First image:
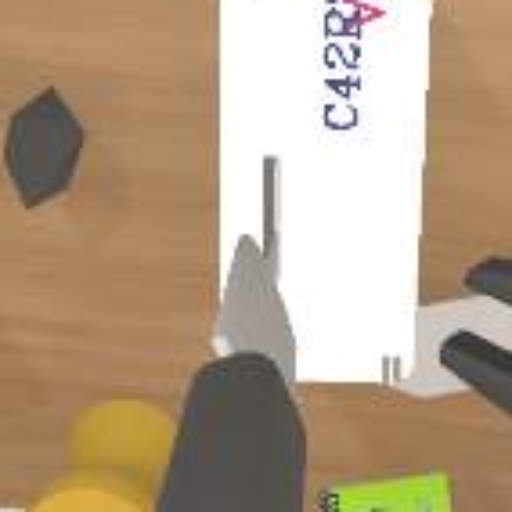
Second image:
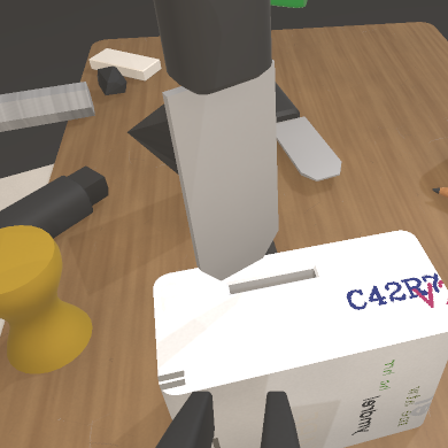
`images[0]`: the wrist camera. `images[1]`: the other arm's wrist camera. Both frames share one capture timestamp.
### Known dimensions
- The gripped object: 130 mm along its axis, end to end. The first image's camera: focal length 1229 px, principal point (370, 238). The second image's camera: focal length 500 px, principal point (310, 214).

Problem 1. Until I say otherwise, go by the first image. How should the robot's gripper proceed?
Twist the gripped object 23° clockwise, as seen from its rear end. Shift the gripped object 2.2 mm to the left and 7.8 mm toward the viewer. Then push it straight in.
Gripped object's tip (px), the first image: (270, 277)
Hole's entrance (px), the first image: (271, 221)
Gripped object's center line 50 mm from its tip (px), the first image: (251, 394)
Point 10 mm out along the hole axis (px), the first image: (267, 238)
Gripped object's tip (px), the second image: (241, 268)
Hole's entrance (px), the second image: (272, 279)
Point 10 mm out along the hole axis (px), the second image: (271, 254)
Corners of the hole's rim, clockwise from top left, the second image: (228, 283), (313, 267), (316, 275), (230, 292)
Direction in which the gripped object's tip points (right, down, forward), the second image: [-0.03, 0.72, 0.70]
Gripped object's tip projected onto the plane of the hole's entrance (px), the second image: (243, 286)
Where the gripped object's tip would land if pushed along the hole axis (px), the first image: (273, 263)
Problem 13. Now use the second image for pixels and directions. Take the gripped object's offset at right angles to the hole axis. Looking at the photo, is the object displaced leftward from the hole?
Yes
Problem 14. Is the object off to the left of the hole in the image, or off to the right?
It's off to the left.
